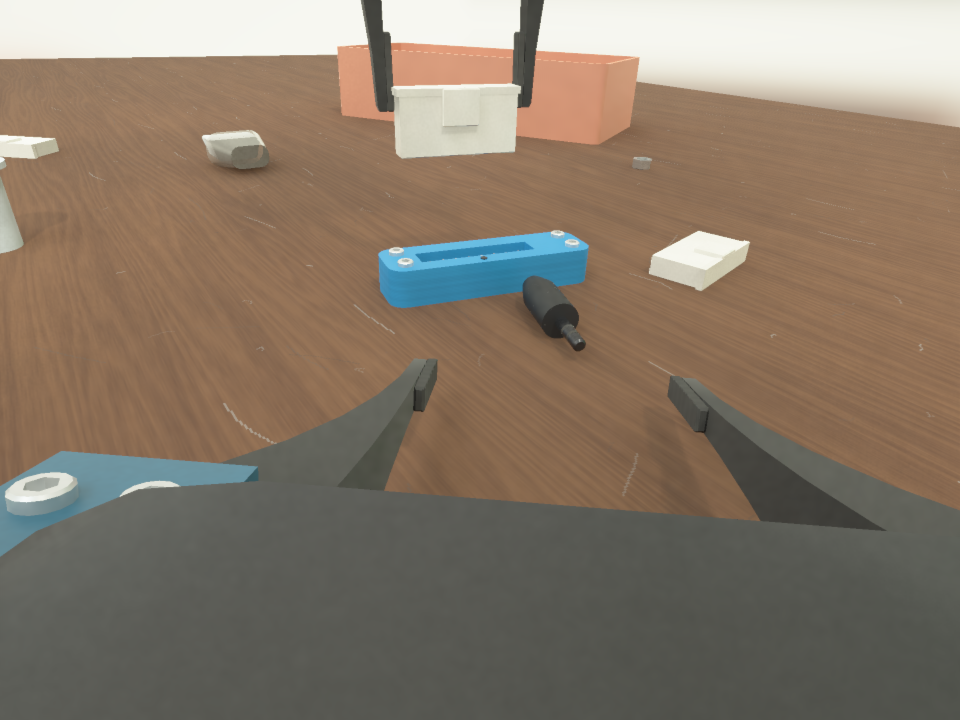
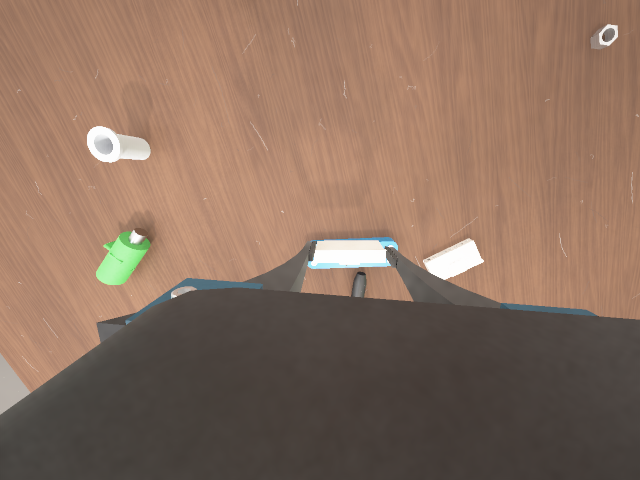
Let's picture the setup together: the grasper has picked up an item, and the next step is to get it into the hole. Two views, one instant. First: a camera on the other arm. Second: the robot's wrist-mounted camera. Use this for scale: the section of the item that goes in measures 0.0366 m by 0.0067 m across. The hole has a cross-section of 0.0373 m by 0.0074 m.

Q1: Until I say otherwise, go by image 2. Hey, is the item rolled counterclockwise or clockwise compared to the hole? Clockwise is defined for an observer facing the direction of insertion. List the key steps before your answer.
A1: Across its leading end, its midline runs from (317, 245) to (377, 245)
Matched to the hole, that would run from (317, 246) to (377, 244)
So it's rolled about 2° clockwise
Final answer: clockwise

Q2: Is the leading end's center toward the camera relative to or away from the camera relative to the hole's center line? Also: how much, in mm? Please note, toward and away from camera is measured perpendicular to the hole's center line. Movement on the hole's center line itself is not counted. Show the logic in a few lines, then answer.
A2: Image 2: leading end at (347, 245), hole at (346, 256)
Image 1: leading end at (456, 153), hole at (475, 251)
Let g be the gap along the axis, d the offset away from image 2's camera, and s the offset to the right in image 2
s ≈ 2.2 mm
In image 2 it looks -6.1 mm out along the axis: 0.35 g + 0.94 d - 0.02 s = -6.1
In image 1 it looks 29.7 mm out along the axis: 0.94 g - 0.29 d + 0.18 s = 29.7
Solving: g = 26.2 mm, d = -16.2 mm
Final answer: toward, 16.2 mm

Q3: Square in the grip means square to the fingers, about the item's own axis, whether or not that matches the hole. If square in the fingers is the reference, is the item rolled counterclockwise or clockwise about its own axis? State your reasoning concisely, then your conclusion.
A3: Across its leading end, its midline runs from (317, 245) to (377, 245)
Square in the fingers, that would run from (317, 243) to (377, 247)
So it's rolled about 4° counterclockwise
Final answer: counterclockwise
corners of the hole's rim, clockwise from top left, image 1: (414, 253), (524, 241), (534, 249), (422, 262)
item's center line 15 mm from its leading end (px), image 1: (456, 101)
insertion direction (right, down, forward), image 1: [-0.03, 0.87, 0.50]
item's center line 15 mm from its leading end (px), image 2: (349, 253)
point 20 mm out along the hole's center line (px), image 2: (348, 266)
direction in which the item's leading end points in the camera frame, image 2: [0.05, -0.28, 0.96]
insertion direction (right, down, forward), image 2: [0.04, -0.28, 0.96]
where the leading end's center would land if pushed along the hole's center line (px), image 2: (344, 234)
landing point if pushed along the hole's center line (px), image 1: (455, 235)
